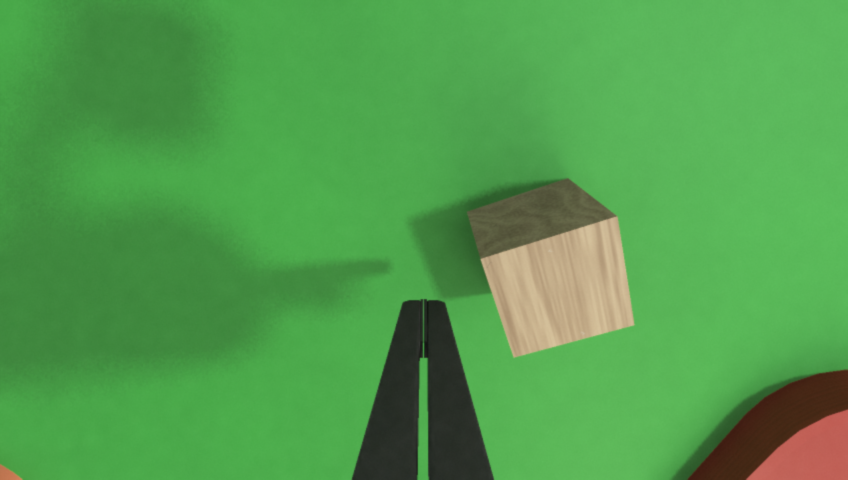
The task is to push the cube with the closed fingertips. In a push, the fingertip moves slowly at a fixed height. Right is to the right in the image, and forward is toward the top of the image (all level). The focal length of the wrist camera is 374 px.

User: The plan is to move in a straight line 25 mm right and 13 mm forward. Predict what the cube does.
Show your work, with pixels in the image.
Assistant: The push goes from (423, 306) to (518, 267).
In the image, it goes mostly right.
The center of mass is at (542, 262). Projected to the push's height, it's at (554, 282).
The push's line passes above the center of mass.
Pushing right, above the center of mass, turns it clockwise.
Answer: It slides, and turns clockwise by about 20° (seen from above).

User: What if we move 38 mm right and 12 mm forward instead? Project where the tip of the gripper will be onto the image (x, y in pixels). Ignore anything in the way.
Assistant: (566, 270)

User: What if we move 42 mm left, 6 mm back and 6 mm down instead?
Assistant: (283, 313)

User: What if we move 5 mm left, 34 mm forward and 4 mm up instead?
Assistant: (401, 195)
